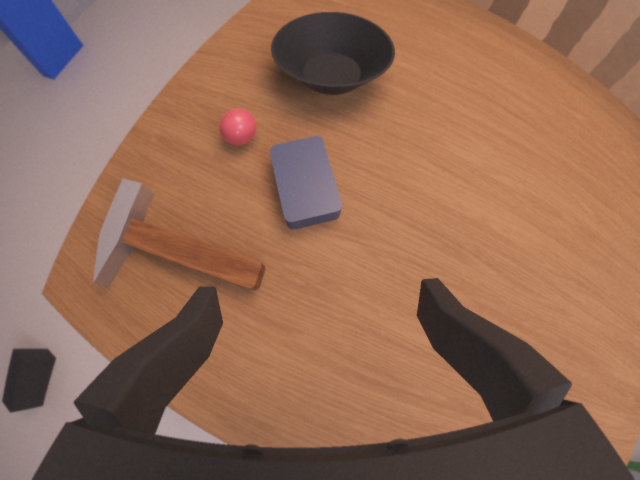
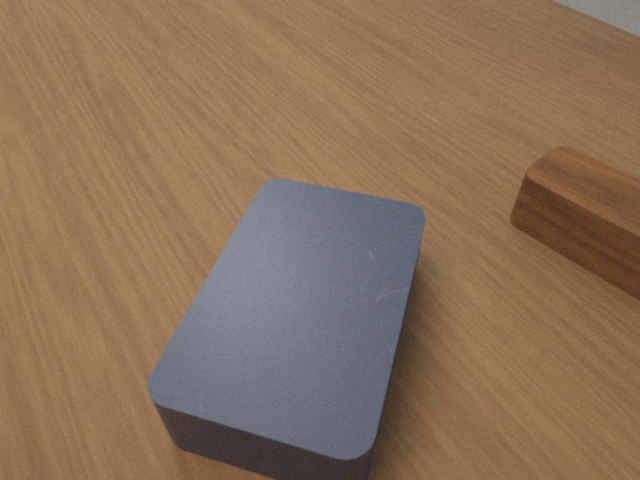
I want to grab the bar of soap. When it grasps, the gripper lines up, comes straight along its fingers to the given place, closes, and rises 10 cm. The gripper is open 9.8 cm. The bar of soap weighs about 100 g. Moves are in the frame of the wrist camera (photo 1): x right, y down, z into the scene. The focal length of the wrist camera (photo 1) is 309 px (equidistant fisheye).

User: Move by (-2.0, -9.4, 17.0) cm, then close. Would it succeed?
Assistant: Yes.

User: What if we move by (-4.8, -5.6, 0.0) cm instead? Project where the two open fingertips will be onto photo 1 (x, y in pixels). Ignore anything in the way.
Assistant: (137, 195) and (320, 182)

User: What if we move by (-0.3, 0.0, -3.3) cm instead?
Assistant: (187, 323) and (437, 314)

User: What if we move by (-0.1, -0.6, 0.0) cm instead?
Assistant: (216, 293) and (416, 286)

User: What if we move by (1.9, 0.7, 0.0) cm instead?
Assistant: (257, 322) and (452, 311)

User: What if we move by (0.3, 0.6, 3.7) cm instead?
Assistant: (244, 303) and (405, 297)

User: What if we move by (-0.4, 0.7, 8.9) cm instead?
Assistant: (250, 291) and (377, 286)

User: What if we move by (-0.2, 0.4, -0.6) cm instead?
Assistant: (212, 317) and (418, 310)

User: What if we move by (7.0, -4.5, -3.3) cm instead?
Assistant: (376, 207) and (570, 207)
